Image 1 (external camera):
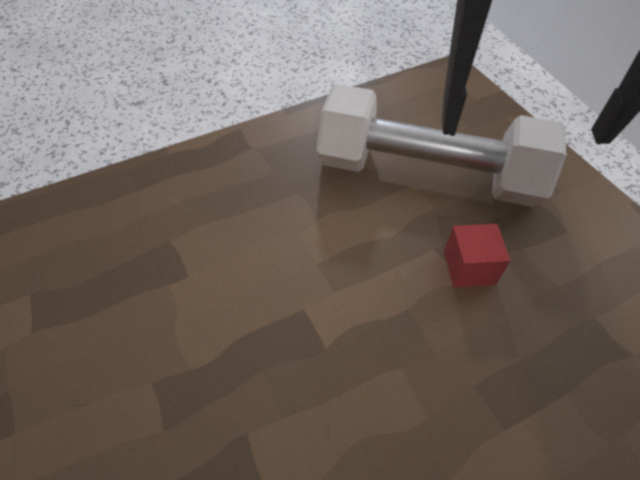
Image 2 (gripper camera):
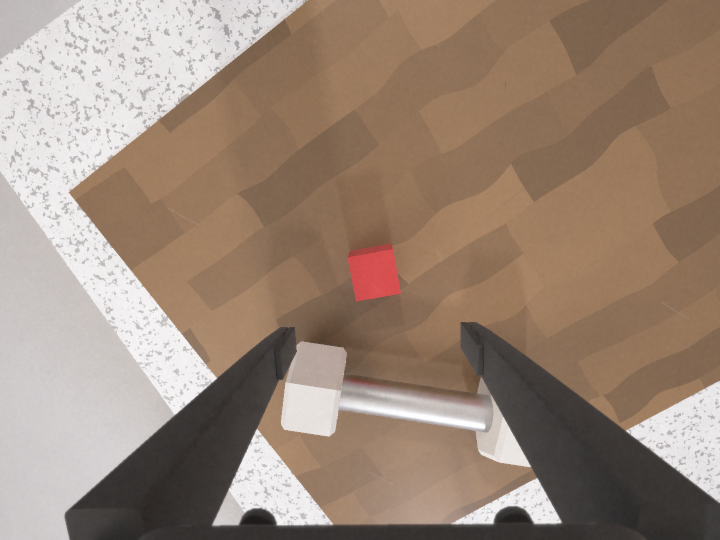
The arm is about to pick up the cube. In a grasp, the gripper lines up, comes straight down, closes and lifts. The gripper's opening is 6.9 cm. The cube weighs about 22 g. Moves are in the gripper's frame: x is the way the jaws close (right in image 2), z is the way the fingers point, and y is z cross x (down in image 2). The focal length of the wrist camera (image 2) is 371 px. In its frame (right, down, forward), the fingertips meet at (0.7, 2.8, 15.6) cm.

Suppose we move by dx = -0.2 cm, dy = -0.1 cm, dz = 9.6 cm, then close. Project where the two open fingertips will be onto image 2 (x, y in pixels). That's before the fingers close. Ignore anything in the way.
(321, 285) and (424, 282)

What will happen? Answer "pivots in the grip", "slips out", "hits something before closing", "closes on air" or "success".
success

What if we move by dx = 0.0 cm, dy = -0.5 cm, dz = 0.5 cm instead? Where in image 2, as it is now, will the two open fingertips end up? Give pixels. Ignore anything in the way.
(297, 324) and (457, 319)

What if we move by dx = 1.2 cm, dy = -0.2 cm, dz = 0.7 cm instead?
(325, 328) and (483, 323)

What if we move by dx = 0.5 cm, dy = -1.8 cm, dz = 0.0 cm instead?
(305, 298) and (473, 293)

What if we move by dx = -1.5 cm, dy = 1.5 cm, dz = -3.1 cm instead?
(240, 413) and (437, 410)

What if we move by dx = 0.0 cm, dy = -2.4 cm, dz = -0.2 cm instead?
(291, 285) and (461, 280)

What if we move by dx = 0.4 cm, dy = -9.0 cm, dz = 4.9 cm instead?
(311, 134) and (448, 127)

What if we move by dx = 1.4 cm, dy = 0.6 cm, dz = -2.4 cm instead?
(321, 377) and (514, 373)
